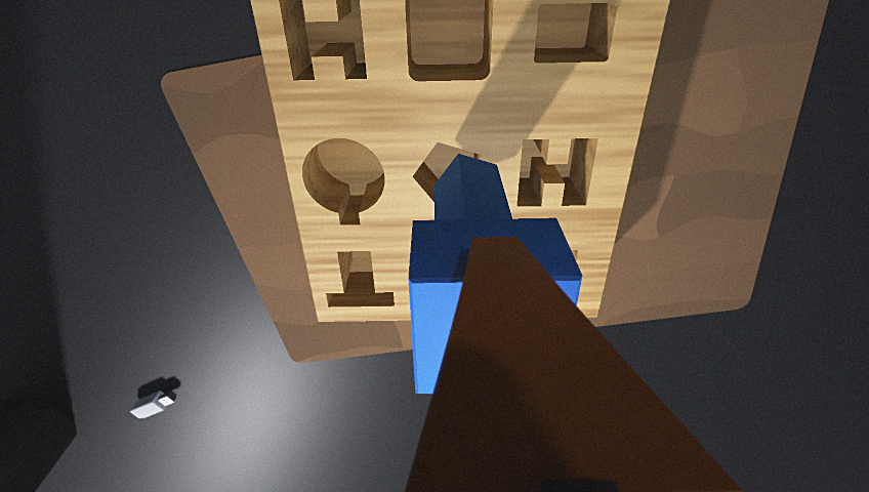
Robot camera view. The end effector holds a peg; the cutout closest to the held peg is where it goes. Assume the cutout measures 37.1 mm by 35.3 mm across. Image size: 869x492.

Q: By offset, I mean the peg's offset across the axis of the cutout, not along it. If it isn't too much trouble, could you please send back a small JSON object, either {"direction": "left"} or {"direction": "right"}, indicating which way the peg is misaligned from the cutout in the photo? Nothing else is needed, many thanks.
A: {"direction": "right"}

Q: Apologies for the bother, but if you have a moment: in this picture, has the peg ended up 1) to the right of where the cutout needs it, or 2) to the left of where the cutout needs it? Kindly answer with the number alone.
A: 1

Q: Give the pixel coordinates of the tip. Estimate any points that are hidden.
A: (468, 183)

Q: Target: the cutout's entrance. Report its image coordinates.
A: (449, 175)

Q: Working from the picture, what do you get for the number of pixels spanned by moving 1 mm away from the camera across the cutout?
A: 1.8

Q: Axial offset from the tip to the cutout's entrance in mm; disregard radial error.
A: 12.1 mm

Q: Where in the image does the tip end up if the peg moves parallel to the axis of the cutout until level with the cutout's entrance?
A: (466, 173)
